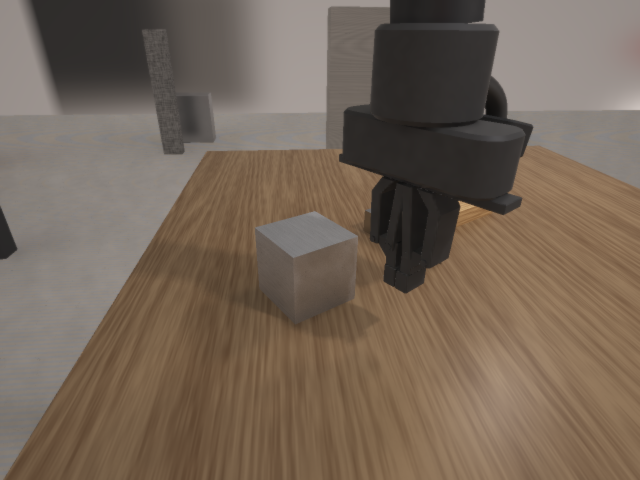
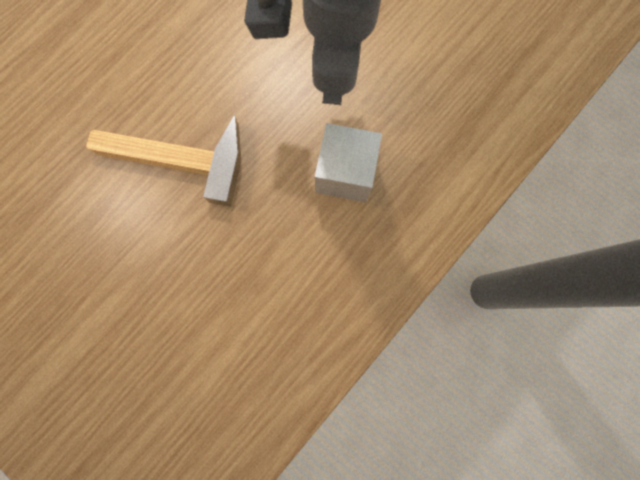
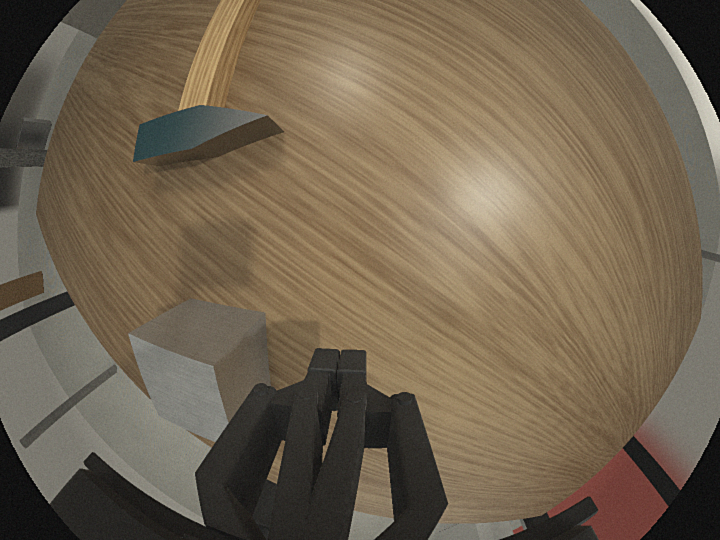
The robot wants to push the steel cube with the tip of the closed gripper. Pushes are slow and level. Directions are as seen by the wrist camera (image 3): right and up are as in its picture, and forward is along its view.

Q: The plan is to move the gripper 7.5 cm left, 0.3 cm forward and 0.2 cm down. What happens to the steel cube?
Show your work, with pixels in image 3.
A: The push goes from (341, 370) to (199, 357).
In image 3, it goes mostly left.
The center of mass is at (206, 367). Projected to the push's height, it's at (193, 381).
The push's line passes above the center of mass.
Pushing left, above the center of mass, turns it counterclockwise.
Answer: It slides, and turns counterclockwise by about 20° (seen from above).
